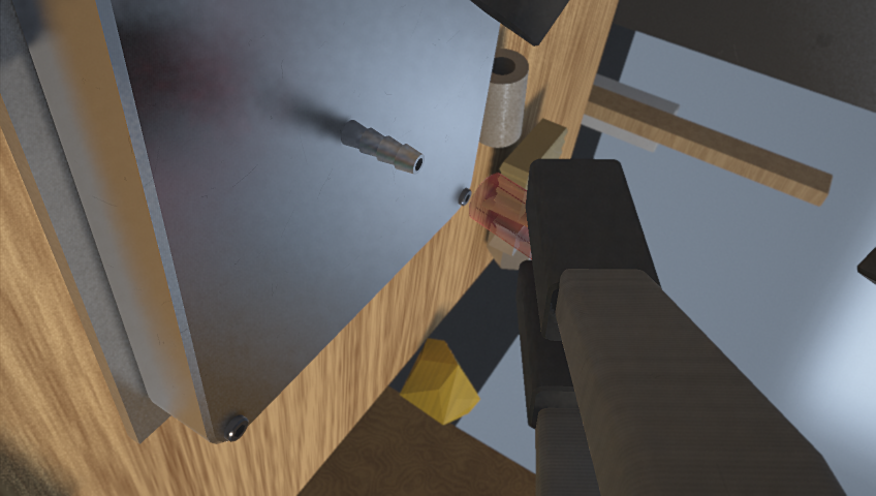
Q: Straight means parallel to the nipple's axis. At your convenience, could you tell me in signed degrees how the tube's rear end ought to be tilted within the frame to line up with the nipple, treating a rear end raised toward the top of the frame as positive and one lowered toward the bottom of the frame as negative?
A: +8°
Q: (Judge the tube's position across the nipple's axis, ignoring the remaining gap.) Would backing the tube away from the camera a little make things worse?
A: Yes
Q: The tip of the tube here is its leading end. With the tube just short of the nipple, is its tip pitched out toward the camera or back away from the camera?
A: Back away from the camera
